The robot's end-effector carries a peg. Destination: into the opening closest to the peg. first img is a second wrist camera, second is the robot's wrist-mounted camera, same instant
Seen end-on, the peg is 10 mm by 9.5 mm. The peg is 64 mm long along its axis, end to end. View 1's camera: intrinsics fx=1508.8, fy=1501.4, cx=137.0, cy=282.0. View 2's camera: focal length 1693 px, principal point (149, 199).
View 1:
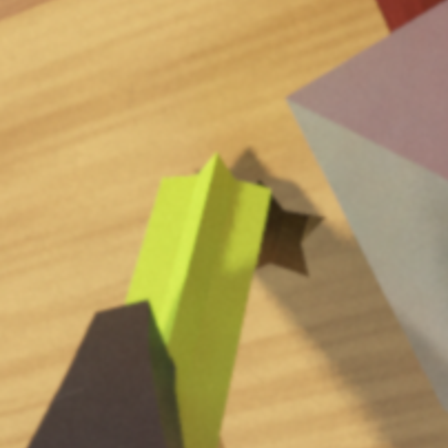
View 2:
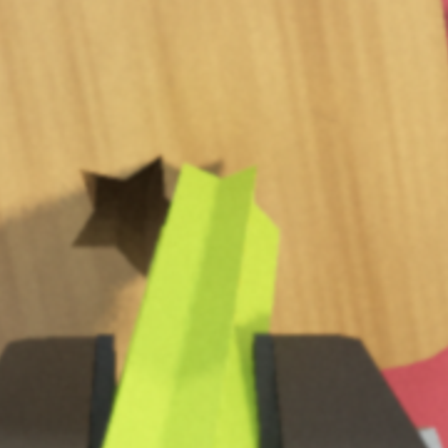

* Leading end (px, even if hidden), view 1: (217, 193)
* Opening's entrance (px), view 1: (266, 234)
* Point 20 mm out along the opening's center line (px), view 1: (228, 359)
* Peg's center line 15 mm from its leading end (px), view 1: (190, 299)
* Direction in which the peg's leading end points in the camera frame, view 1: [0.19, -0.65, 0.74]
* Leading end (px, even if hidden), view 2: (221, 208)
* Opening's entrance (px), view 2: (131, 215)
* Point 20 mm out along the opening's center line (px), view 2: (128, 301)
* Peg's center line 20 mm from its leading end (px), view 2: (202, 300)
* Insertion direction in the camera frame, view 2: [0.00, -0.33, 0.94]
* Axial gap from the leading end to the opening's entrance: 4.3 mm
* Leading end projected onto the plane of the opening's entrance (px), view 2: (219, 192)
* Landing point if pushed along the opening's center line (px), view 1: (225, 169)

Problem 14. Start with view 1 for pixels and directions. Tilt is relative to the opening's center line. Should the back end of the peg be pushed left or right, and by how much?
Left, 4°

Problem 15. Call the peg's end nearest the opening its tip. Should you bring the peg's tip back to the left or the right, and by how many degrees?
The right, 4°

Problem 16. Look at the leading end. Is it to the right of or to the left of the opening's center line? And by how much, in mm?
Left, 5.7 mm

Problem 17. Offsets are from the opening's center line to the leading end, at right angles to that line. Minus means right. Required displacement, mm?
-5.7 mm

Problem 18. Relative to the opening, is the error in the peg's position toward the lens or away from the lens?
Toward the lens

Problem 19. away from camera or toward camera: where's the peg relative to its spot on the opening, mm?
toward camera, 5.7 mm

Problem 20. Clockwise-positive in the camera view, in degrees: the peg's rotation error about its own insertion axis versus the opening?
10°

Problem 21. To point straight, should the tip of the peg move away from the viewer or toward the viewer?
away

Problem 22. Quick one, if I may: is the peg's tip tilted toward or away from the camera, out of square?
Toward

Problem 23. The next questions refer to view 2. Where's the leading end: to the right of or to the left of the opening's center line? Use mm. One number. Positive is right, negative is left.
7.8

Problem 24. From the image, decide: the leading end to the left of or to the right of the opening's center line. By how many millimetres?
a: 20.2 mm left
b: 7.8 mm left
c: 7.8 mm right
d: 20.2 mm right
c
